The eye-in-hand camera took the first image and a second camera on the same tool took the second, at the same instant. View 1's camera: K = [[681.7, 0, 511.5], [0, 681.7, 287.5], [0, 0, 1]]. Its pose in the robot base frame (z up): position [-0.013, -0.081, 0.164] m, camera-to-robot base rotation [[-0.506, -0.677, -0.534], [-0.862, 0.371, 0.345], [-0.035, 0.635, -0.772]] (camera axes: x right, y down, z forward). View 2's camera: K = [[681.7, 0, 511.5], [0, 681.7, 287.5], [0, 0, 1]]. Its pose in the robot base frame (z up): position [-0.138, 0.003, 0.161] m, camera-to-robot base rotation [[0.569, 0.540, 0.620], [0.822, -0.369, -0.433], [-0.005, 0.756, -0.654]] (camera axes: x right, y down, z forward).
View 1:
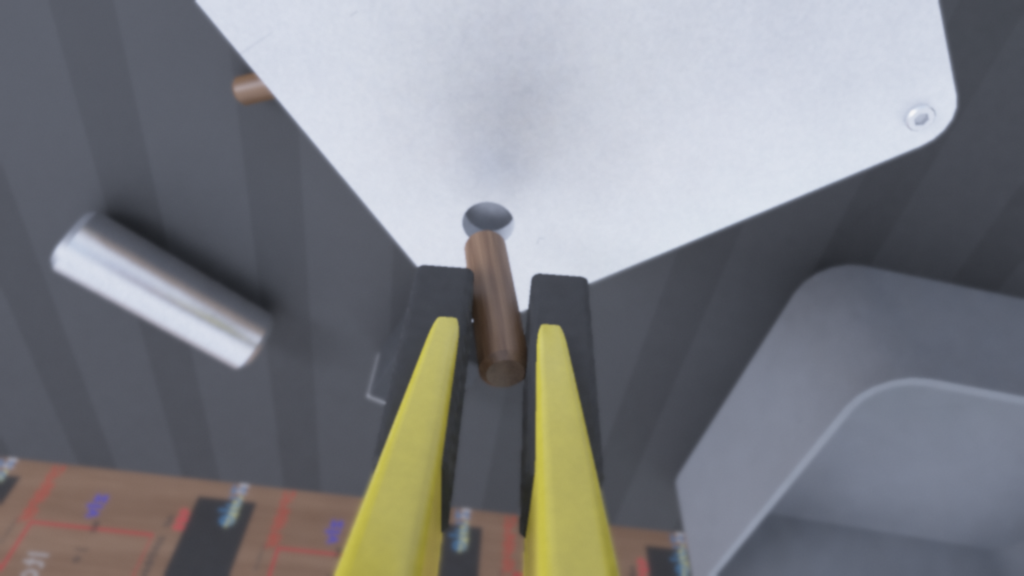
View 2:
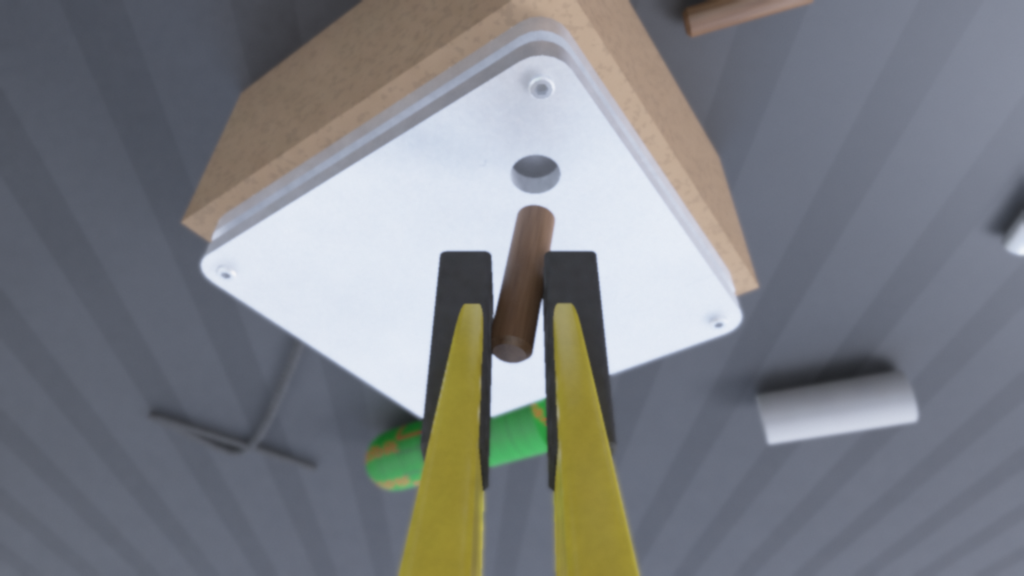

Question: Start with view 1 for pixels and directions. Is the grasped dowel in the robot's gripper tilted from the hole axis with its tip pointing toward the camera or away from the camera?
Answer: away

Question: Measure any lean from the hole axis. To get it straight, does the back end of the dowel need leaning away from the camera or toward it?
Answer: Away from the camera
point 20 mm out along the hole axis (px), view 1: (480, 296)
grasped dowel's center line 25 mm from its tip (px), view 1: (501, 348)
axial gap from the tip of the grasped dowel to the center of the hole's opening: 0.89 cm
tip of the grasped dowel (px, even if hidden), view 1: (484, 245)
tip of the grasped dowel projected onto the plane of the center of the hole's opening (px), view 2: (535, 182)
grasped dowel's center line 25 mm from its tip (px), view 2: (514, 327)

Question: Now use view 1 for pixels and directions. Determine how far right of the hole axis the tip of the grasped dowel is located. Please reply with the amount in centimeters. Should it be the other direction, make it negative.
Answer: -0.02

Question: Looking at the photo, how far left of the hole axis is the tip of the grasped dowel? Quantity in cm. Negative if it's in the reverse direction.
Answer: 0.02
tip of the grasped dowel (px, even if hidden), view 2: (536, 215)

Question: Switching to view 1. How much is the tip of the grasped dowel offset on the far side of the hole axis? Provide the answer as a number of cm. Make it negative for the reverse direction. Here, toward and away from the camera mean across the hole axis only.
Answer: -0.18

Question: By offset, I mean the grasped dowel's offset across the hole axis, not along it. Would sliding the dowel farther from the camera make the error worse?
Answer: No
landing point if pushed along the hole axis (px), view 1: (488, 215)
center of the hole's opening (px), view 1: (488, 224)
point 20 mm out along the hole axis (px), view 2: (537, 253)
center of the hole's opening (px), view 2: (535, 174)
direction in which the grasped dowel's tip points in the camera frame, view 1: [-0.12, -0.62, 0.78]

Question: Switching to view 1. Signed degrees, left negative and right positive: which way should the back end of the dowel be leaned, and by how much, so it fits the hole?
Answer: -8.9°

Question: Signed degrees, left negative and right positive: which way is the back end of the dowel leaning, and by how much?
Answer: +8.9°

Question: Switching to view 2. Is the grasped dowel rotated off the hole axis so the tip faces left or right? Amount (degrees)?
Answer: right, 9.1°

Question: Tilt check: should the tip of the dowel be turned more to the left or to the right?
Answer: left
